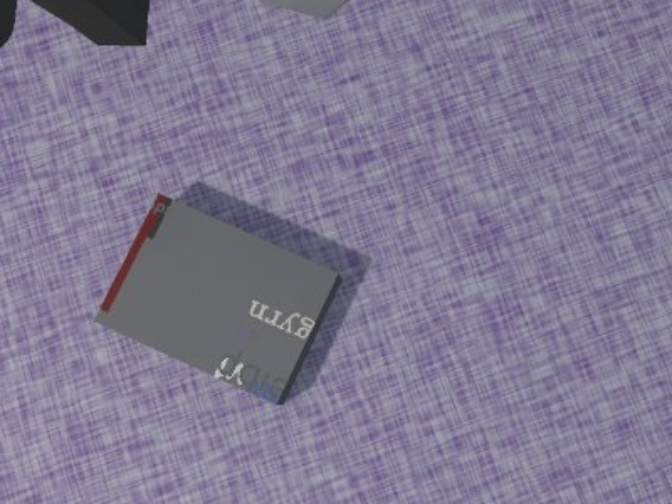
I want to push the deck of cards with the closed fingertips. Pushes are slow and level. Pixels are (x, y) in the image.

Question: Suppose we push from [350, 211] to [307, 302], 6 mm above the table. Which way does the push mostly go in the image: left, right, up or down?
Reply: down

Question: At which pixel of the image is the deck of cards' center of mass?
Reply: [221, 299]

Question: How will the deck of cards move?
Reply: It slides, and turns clockwise by about 25° (seen from above).
